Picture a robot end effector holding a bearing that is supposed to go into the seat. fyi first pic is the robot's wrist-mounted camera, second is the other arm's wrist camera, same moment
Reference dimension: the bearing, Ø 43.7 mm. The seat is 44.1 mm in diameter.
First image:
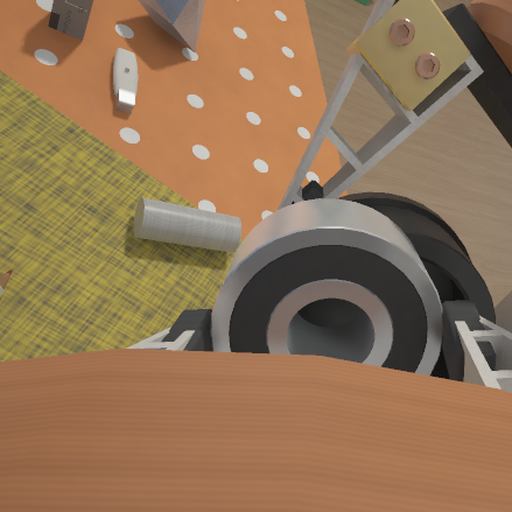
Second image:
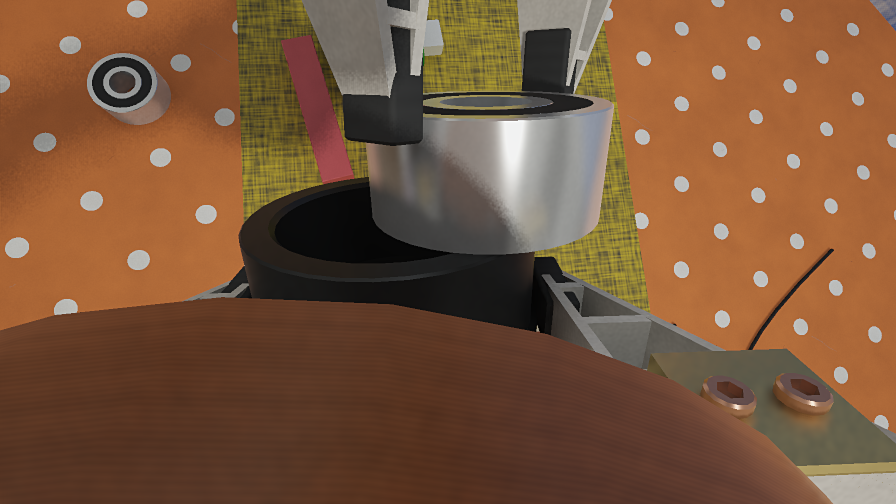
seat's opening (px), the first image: [383, 342]
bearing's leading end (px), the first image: [328, 294]
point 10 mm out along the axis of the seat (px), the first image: [388, 364]
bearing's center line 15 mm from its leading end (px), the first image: [330, 325]
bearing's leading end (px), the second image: [484, 207]
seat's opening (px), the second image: [392, 211]
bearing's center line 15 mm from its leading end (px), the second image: [485, 130]
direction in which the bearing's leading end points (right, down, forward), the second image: [0.01, 0.91, 0.41]
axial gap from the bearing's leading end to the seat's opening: 0 mm
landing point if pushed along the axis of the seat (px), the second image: [483, 208]
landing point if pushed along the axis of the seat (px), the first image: [328, 294]
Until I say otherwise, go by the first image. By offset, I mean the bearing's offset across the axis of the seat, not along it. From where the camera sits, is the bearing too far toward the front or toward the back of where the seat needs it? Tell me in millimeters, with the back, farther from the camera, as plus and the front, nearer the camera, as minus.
-15 mm
